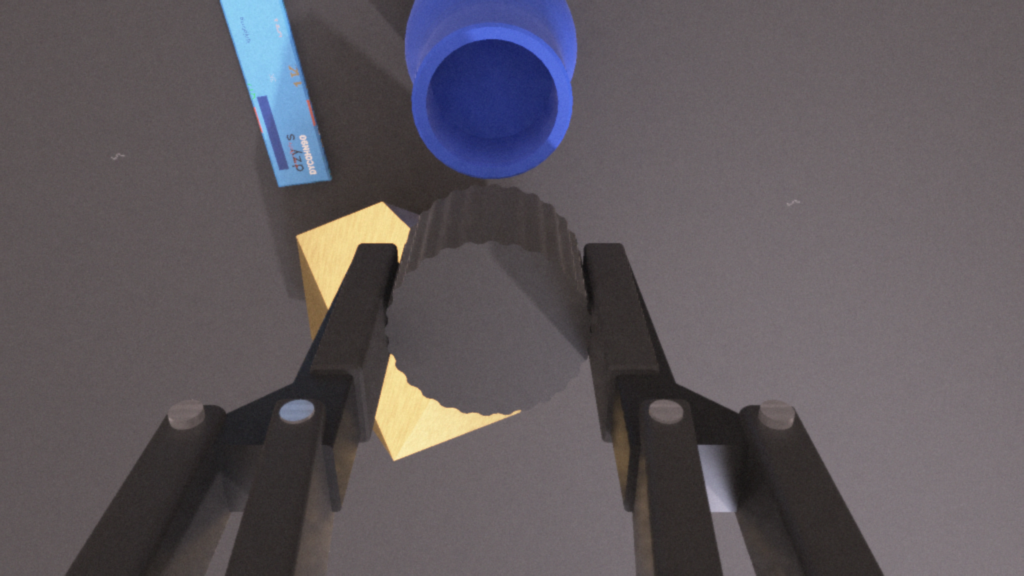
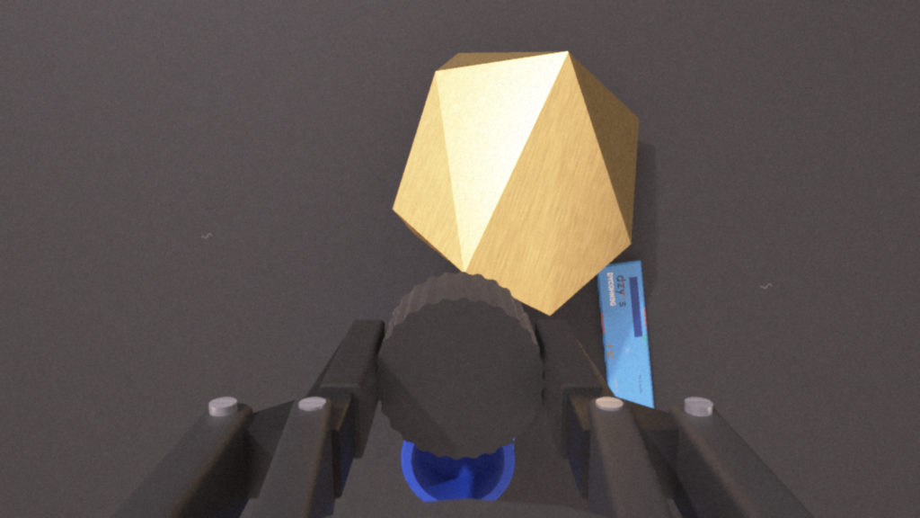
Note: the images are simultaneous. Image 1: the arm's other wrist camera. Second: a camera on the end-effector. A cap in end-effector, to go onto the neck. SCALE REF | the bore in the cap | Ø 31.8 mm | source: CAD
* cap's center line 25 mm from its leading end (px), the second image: (459,379)
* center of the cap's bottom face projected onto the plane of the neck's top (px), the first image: (491,259)
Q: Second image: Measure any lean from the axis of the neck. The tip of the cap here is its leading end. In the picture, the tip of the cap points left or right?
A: left
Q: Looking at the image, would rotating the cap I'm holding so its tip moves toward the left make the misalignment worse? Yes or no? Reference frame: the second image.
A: Yes
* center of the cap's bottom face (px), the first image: (491,267)
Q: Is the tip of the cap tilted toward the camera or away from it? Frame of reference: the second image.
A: toward
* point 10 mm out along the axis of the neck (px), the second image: (456,478)
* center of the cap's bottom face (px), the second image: (459,343)
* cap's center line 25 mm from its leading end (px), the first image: (488,333)
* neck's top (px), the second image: (457,460)
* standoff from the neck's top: 3.3 mm
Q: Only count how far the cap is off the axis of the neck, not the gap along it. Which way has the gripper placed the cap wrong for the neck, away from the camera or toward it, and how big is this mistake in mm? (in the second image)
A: Toward the camera, 33.4 mm.
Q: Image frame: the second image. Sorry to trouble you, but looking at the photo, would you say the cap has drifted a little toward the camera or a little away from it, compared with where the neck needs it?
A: toward
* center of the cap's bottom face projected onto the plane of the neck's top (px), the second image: (459,339)
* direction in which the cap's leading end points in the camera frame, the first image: [0.00, -0.49, 0.87]
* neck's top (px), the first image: (492,106)
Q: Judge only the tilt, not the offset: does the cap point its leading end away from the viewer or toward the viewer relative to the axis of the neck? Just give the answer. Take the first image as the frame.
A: away
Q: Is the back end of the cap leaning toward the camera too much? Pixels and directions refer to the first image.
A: Yes
